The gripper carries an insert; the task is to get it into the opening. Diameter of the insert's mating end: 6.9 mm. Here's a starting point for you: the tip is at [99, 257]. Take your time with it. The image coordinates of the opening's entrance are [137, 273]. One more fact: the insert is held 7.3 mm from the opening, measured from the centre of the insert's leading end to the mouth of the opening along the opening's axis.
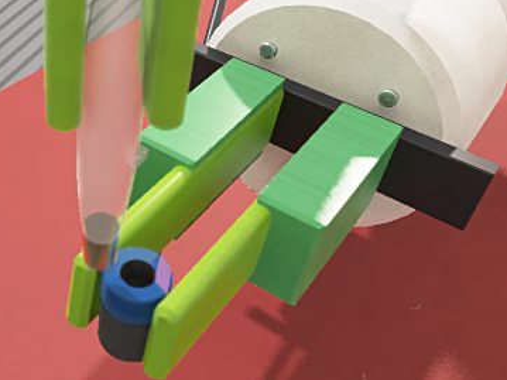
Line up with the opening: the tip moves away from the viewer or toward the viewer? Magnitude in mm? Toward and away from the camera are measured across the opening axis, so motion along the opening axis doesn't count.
away, 3 mm
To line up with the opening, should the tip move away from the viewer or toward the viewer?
away
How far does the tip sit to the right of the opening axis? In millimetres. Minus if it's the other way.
-8
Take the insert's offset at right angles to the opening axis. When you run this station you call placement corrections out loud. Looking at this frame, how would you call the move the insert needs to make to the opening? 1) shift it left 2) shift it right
2
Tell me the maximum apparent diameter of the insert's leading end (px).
35 px
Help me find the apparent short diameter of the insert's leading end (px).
27 px
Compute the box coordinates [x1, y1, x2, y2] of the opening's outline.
[119, 259, 156, 288]
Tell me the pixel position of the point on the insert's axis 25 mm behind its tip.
[105, 169]
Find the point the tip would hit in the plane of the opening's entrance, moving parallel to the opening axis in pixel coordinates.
[97, 279]
